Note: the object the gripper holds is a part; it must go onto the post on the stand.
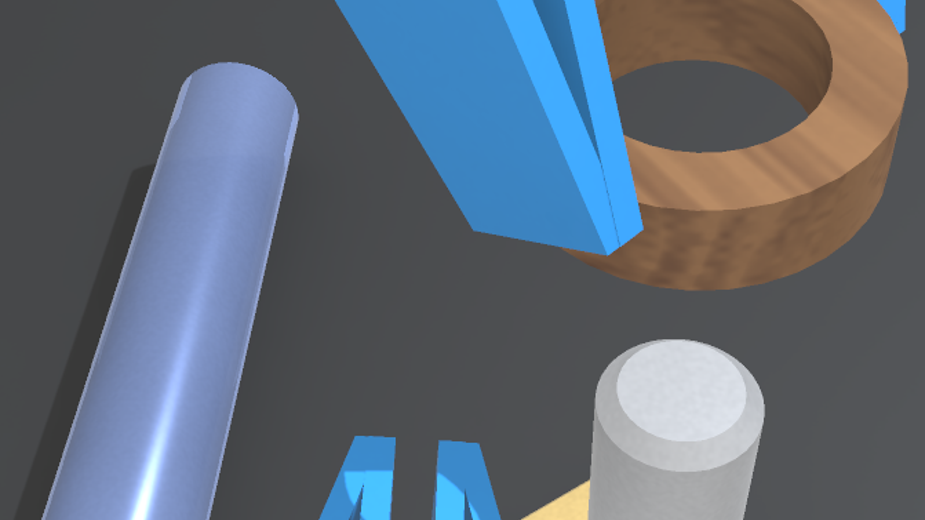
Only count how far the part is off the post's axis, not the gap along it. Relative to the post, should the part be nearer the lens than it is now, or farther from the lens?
Farther
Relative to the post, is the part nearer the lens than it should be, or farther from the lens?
Nearer
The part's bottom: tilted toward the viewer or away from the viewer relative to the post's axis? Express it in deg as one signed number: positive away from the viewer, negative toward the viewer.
5.2
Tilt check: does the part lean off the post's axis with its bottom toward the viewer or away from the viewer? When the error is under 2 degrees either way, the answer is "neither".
away
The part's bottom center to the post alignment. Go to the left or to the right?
right
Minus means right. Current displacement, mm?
2 mm
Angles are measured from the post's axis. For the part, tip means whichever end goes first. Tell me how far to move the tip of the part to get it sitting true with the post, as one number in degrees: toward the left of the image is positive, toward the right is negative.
2.3°
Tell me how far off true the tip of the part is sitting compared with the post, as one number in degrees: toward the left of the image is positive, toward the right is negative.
-2.3°
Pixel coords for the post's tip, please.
[681, 389]
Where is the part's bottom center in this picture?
[694, 143]
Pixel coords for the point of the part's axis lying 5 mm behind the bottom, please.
[697, 95]
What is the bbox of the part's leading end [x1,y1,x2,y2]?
[504, 17, 887, 293]
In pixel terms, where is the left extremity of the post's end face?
[617, 381]
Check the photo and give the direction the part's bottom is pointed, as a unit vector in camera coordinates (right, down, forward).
[0.04, 0.62, 0.78]
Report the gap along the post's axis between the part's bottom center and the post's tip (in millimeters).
34 mm
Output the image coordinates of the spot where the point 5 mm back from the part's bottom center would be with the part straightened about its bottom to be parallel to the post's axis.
[700, 92]
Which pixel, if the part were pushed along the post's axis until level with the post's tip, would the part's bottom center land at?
[662, 413]
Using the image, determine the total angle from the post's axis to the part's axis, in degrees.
5.7 degrees
